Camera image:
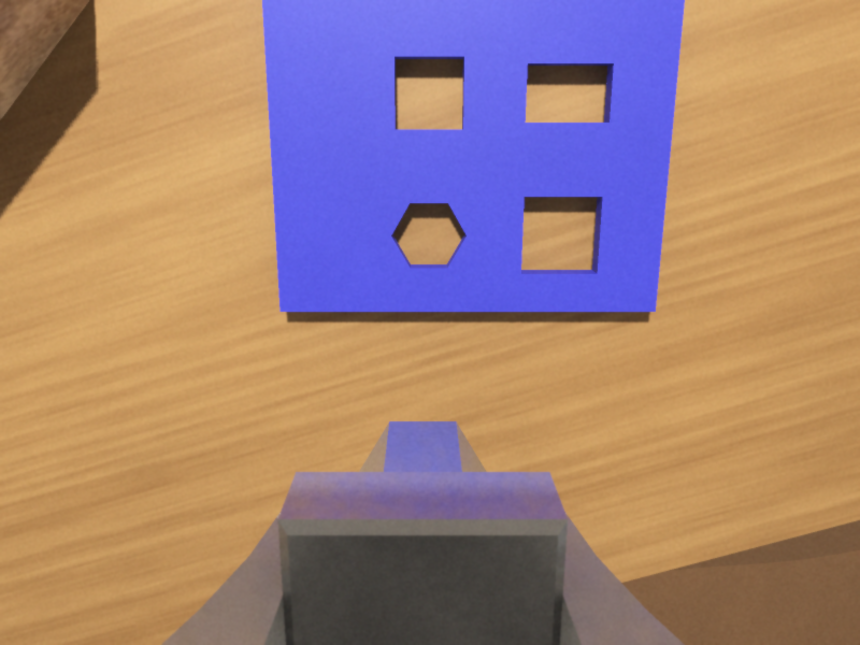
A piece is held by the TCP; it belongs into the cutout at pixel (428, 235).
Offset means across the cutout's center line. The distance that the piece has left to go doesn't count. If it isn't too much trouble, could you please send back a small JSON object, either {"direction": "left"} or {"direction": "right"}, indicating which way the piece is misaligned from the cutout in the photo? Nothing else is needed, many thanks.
{"direction": "left"}
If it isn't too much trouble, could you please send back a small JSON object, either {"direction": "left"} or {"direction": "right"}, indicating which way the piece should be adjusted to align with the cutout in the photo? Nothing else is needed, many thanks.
{"direction": "right"}
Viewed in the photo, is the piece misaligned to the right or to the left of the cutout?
Left
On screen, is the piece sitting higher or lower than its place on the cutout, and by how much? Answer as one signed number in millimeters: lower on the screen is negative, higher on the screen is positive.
-23 mm
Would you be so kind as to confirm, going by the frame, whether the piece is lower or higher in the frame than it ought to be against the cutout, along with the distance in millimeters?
Lower, 23 mm
